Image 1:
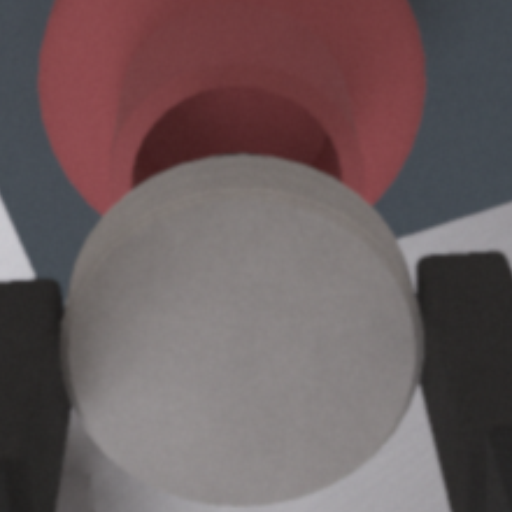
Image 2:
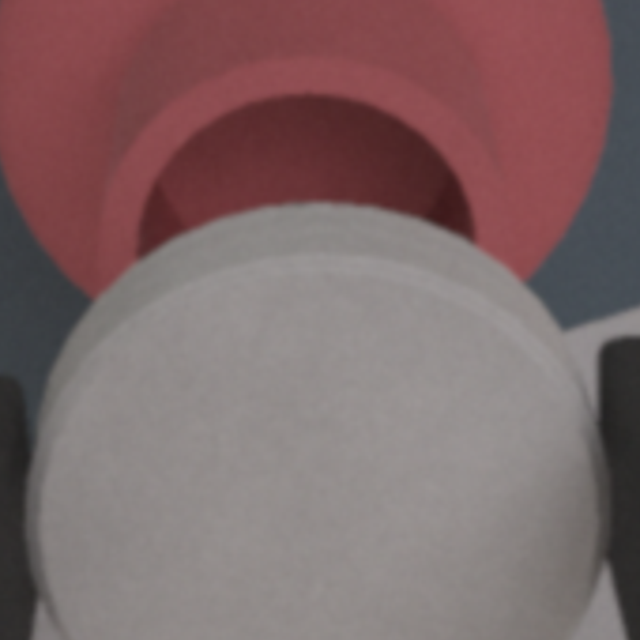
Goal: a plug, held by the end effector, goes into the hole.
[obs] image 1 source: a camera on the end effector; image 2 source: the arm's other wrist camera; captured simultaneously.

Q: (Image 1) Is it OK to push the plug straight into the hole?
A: Yes. It's lined up and straight, so guide it straight in.
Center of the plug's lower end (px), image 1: (239, 244)
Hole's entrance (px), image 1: (237, 186)
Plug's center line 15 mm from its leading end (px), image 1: (241, 299)
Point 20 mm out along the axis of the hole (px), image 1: (239, 248)
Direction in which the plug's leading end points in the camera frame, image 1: [-0.03, -0.39, 0.92]
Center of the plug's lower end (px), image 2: (310, 349)
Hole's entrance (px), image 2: (307, 253)
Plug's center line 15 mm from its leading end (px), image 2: (315, 437)
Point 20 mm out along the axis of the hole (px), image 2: (311, 356)
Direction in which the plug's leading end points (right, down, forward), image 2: [-0.05, -0.37, 0.93]
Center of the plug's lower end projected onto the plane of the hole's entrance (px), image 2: (306, 254)
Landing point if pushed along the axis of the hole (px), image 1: (237, 186)

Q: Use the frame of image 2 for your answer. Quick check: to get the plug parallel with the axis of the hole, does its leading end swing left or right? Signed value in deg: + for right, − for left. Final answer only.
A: 0

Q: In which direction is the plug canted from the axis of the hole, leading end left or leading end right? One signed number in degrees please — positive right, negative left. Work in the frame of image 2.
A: 0
